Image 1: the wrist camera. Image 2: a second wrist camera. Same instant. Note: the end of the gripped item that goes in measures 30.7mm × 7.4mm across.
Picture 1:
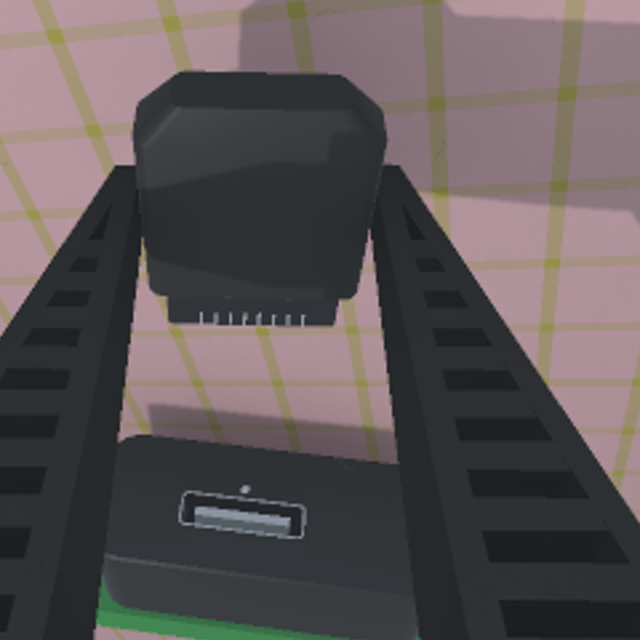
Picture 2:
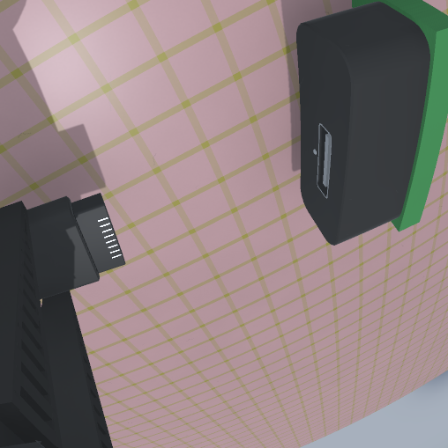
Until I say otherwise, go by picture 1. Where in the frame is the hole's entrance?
[242, 514]
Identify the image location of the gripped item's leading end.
[251, 309]
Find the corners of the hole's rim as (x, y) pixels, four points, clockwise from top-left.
[185, 492], [303, 507], [301, 537], [179, 521]
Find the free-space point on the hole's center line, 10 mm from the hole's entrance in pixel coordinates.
[242, 496]
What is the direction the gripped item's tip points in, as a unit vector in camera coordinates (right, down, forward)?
[-0.01, 0.70, 0.72]
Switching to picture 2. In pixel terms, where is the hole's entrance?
[324, 162]
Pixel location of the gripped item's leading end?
[114, 229]
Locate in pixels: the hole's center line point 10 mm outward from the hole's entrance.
[301, 171]
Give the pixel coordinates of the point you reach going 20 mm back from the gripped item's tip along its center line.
[61, 247]
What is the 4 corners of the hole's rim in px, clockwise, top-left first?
[319, 123], [331, 136], [326, 198], [317, 185]
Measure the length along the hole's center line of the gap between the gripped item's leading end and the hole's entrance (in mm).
83
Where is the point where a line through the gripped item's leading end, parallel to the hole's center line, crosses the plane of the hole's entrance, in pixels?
[321, 156]
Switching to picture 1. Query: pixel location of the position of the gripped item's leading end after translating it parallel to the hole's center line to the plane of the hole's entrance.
[249, 508]
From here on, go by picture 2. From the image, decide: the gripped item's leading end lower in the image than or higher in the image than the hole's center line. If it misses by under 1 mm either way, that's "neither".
Higher
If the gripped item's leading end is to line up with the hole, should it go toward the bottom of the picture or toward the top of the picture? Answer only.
Down
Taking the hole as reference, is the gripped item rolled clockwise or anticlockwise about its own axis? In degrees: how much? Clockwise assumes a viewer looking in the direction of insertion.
7° anticlockwise
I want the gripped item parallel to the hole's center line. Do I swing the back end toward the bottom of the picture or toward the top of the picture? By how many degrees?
1° up
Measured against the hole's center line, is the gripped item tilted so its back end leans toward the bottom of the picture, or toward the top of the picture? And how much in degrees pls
1° down
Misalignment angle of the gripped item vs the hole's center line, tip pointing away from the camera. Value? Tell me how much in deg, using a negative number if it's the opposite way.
+2
